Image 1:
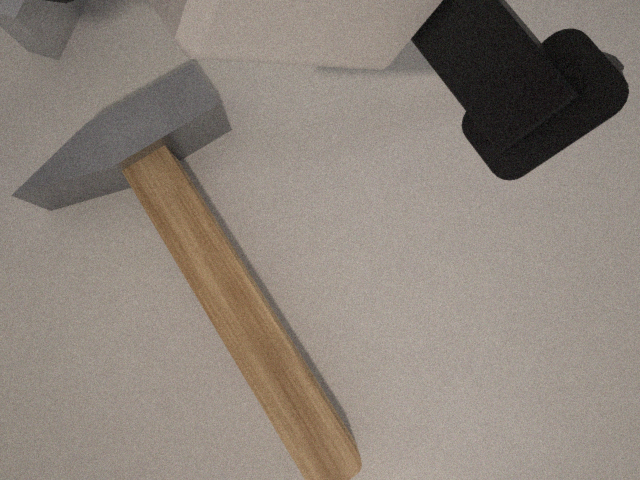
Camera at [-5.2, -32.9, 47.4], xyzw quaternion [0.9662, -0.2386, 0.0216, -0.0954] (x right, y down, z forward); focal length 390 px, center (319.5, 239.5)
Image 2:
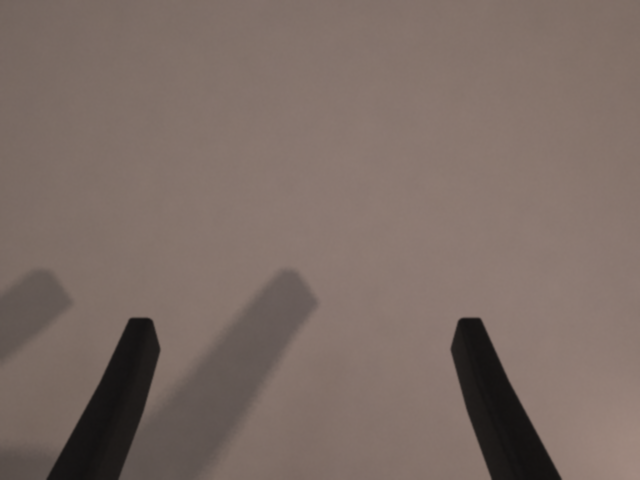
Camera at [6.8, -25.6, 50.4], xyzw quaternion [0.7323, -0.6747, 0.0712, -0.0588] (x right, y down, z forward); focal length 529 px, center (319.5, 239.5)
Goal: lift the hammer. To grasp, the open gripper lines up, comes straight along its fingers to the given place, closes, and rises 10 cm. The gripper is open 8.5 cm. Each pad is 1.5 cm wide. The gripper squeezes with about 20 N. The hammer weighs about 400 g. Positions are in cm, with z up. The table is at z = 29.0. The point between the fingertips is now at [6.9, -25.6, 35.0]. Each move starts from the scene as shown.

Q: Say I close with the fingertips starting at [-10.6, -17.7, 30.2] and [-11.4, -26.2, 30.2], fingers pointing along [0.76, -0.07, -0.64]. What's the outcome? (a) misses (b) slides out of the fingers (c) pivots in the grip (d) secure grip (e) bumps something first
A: d

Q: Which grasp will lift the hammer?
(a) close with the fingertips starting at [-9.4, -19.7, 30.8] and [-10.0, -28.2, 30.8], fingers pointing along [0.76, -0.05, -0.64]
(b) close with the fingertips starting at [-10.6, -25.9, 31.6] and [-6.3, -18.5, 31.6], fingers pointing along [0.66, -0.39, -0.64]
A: (a)
